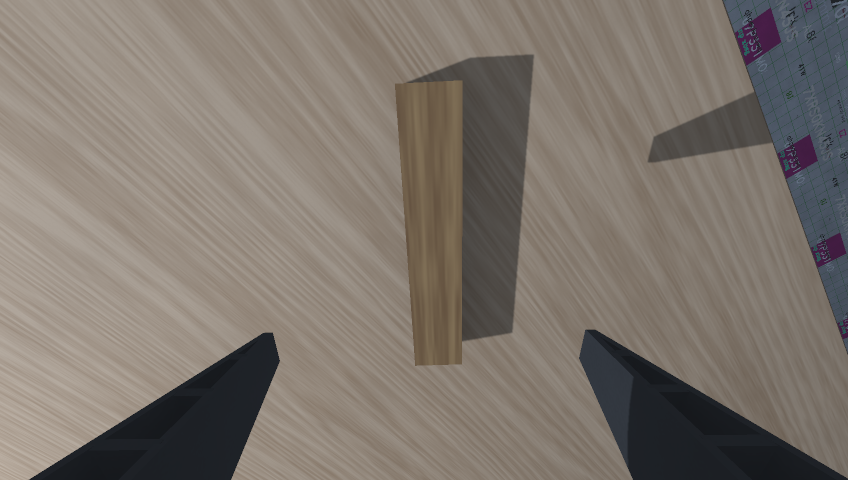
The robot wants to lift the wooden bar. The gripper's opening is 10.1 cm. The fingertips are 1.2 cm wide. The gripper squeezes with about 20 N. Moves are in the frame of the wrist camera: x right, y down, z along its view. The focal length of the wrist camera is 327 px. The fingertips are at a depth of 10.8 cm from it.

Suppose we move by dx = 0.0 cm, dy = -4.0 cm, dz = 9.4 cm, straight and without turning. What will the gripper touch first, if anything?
The table

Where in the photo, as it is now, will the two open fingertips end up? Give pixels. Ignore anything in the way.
(345, 232) and (509, 230)
